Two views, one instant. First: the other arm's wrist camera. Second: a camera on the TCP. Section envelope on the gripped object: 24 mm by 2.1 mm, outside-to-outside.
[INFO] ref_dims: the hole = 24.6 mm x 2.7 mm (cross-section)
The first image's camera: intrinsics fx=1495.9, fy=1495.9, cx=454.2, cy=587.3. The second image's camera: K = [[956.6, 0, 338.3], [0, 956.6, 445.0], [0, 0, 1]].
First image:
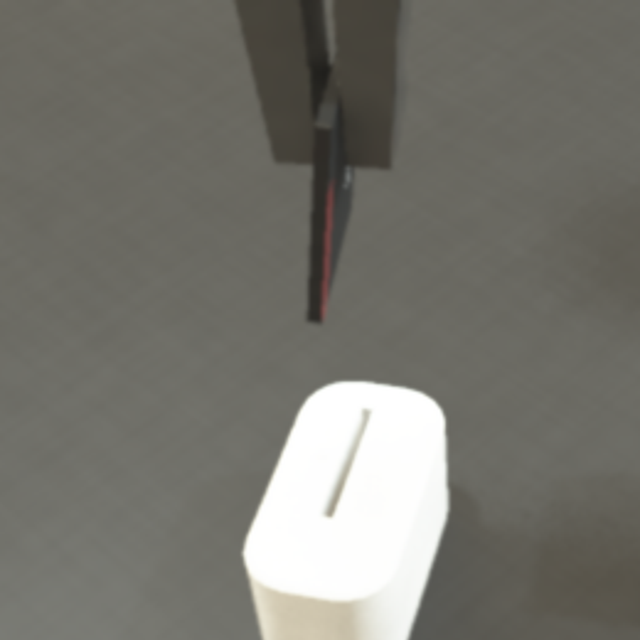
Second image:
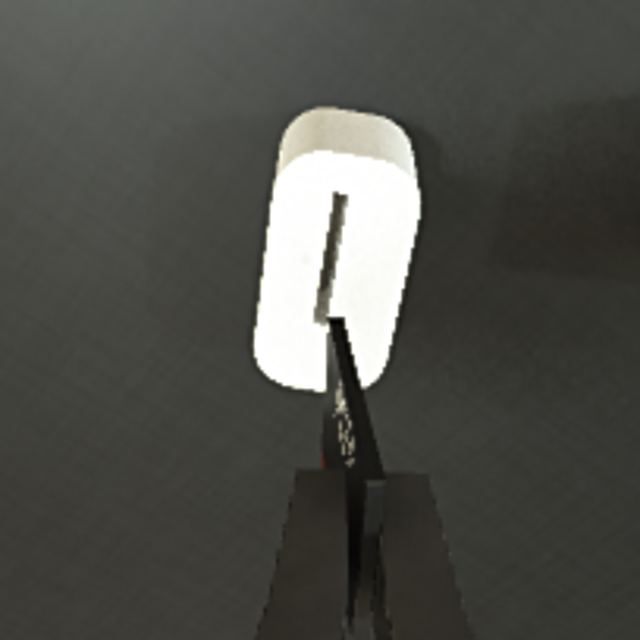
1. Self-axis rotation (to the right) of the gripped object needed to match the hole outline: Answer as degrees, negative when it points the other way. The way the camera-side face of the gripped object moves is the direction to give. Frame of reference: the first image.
-6.4
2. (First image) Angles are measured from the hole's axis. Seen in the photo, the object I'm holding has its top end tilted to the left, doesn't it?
No
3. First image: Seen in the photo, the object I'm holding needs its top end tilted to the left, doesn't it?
Yes
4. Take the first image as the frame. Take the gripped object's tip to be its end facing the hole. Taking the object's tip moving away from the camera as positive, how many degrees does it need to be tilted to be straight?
-2.8°
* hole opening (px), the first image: (347, 461)
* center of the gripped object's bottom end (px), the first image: (329, 264)
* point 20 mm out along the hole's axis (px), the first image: (336, 370)
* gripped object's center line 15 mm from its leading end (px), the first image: (334, 177)
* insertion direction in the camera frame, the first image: [0.03, 0.61, 0.79]
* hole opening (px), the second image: (329, 262)
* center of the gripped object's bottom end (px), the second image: (331, 394)
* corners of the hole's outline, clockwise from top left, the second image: (333, 191), (350, 193), (326, 326), (311, 324)
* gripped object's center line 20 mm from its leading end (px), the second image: (352, 494)
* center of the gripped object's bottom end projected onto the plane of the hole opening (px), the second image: (335, 259)
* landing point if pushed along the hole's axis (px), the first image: (353, 458)
